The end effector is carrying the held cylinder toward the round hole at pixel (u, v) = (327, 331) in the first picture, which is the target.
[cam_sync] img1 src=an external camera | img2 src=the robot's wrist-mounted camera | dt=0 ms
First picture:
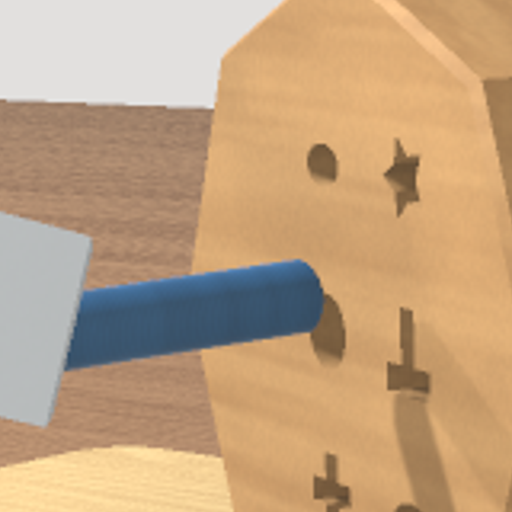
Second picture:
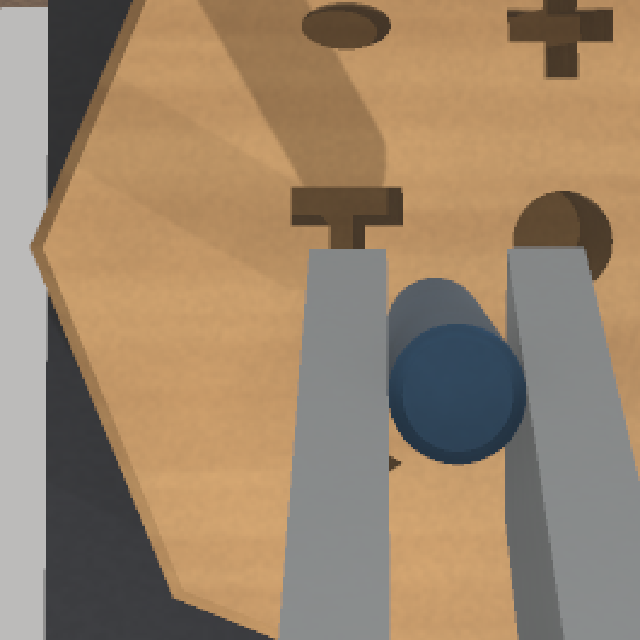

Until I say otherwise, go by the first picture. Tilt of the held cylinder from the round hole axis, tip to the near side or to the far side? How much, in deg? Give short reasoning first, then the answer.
Tip at x=308, y=295
20 mm back along its center line: x=150, y=319
If it were straight, that would be at x=144, y=311
The difference has a component of 4.8 px to the near side
At about 3.75 px/mm, that's 4.8 / 3.75 = 1.3 mm
Its rear end leans asin(1.3 / 20) = 4° that way, so its tip points to the far side
So: Far side, 4°
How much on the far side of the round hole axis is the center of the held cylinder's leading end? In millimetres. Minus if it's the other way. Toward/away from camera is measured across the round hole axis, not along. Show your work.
Tip at x=308, y=295, round hole at x=327, y=331
Gap along the axis ≈ 8.5 mm
Pushed straight in, it lands at x=376, y=288
Its miss has a component of 53.1 px to the near side
Scale that way ≈ 4.05 px/mm
Offset = 53.1 / 4.05 = 13.1 mm
So: -13.1
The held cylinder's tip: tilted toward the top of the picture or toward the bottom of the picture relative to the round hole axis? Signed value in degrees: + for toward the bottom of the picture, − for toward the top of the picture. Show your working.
Tip at x=308, y=295
20 mm back along its center line: x=150, y=319
If it were straight, that would be at x=144, y=311
The difference has a component of 8.1 px toward the bottom of the picture
At about 9.37 px/mm, that's 8.1 / 9.37 = 0.9 mm
Its rear end leans asin(0.9 / 20) = 3° that way, so its tip points toward the top of the picture
So: -3
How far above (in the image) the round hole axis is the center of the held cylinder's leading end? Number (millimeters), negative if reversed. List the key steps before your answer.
Tip at x=308, y=295, round hole at x=327, y=331
Gap along the axis ≈ 8.5 mm
Pushed straight in, it lands at x=376, y=288
Its miss has a component of 38.1 px toward the top of the picture
Scale that way ≈ 8.85 px/mm
Offset = 38.1 / 8.85 = 4.3 mm
So: 4.3
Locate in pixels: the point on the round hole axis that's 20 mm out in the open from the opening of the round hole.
x=170, y=348
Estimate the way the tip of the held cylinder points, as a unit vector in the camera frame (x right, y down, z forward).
[0.84, -0.20, 0.50]
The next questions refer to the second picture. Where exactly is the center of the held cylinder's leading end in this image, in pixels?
x=435, y=325
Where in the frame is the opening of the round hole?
x=563, y=241
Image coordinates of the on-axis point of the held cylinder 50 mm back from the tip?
x=453, y=382
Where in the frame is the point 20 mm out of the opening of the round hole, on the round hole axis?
x=600, y=257
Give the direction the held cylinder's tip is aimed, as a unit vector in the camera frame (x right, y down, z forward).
[0.00, 0.10, 0.99]
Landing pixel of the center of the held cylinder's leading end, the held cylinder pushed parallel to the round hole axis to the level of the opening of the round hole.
x=426, y=316
